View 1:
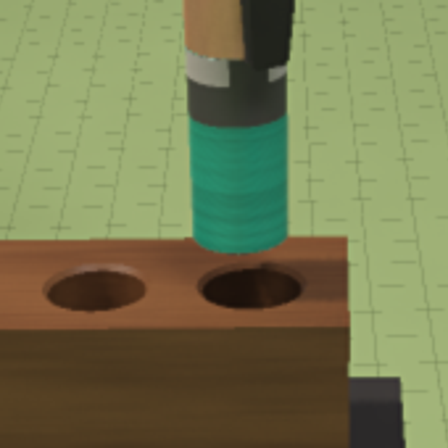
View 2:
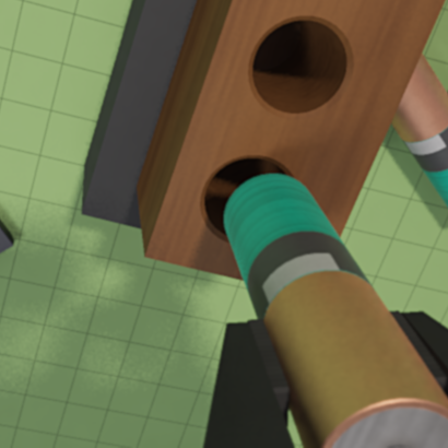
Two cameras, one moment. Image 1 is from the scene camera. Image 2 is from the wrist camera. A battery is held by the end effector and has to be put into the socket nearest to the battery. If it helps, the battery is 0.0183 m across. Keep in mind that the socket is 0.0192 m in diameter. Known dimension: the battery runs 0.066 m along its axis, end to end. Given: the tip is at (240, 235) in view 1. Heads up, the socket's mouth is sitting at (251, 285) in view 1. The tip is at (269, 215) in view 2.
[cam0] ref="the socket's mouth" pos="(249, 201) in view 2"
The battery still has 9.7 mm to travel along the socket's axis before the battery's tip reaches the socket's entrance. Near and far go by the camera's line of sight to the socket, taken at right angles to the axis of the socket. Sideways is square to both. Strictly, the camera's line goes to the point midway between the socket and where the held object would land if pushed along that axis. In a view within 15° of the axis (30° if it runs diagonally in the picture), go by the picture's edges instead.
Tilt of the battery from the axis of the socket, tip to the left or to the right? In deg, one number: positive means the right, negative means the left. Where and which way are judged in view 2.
0

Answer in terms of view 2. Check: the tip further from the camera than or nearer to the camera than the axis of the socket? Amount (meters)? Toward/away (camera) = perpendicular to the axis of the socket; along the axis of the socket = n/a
nearer, 0.0004 m

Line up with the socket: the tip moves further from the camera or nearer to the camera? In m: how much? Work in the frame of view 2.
further, 0.0004 m
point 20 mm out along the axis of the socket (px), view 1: (249, 186)
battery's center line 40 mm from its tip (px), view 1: (235, 25)
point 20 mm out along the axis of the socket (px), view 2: (270, 246)
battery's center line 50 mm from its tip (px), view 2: (351, 379)
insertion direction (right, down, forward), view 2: [-0.06, -0.36, 0.93]
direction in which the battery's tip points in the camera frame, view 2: [-0.06, -0.36, 0.93]
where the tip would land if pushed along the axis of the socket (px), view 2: (259, 195)
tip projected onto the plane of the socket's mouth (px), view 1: (242, 282)

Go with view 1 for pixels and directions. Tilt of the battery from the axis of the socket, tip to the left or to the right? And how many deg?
0 degrees

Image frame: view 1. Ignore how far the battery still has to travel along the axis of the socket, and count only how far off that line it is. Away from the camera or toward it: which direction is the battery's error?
Away from the camera.

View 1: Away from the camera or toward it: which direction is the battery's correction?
Toward the camera.
